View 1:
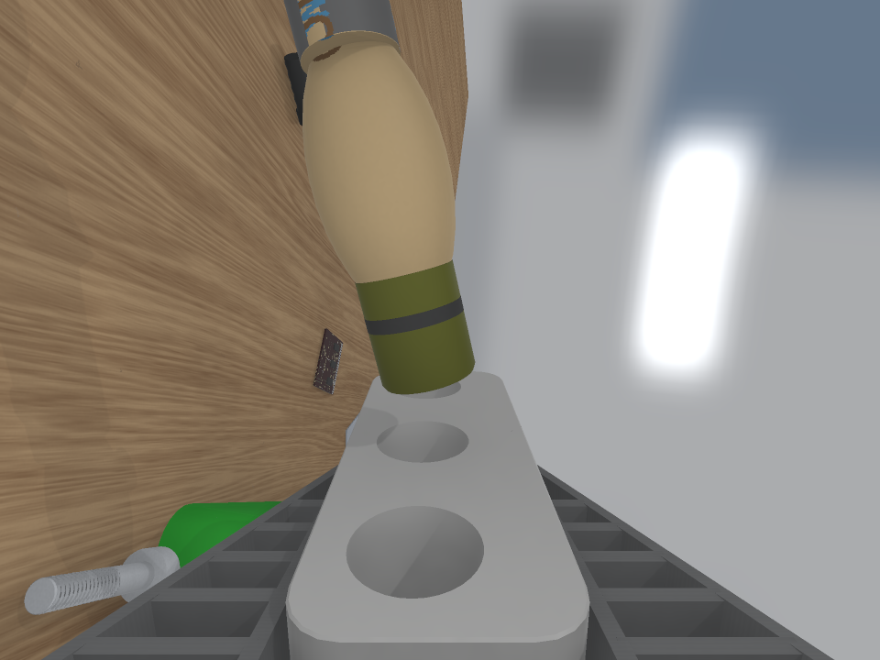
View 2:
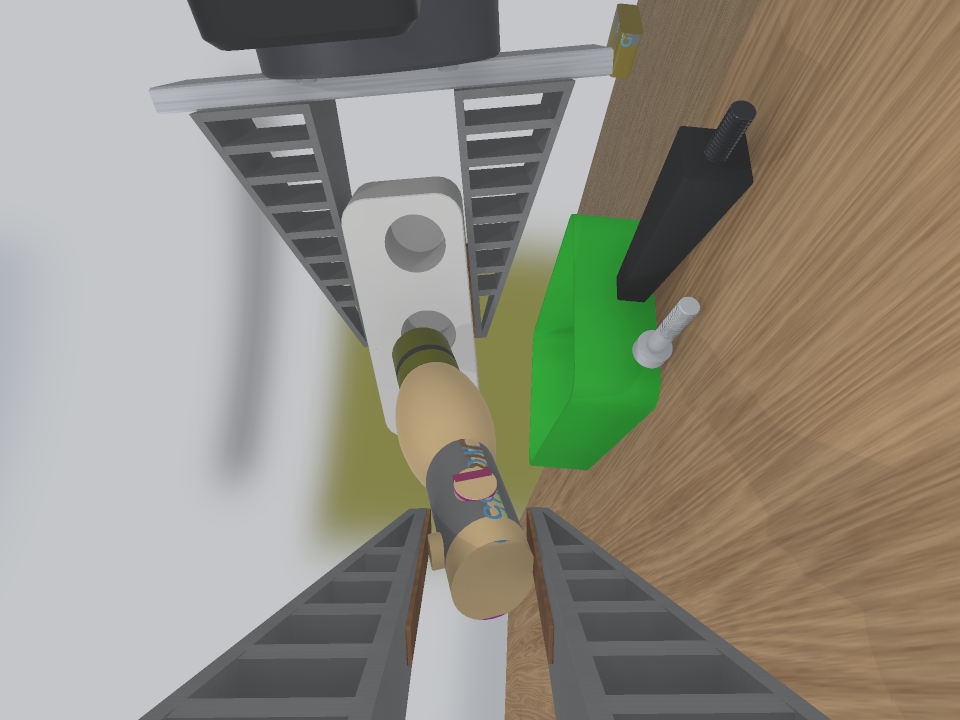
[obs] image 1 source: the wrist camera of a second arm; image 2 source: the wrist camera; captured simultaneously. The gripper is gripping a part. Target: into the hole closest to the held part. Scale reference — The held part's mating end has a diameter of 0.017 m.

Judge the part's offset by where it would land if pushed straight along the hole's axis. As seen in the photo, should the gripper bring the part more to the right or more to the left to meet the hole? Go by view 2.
It should bring it more to the right.

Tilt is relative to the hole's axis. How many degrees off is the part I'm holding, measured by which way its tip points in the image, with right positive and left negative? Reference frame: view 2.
-12.6°

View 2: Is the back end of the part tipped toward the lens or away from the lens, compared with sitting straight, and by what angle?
Toward the lens, 2.6°

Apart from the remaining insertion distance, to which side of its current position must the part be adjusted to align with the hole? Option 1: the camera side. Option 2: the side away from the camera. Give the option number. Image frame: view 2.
2

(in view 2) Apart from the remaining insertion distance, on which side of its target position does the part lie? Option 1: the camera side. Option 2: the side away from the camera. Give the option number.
1
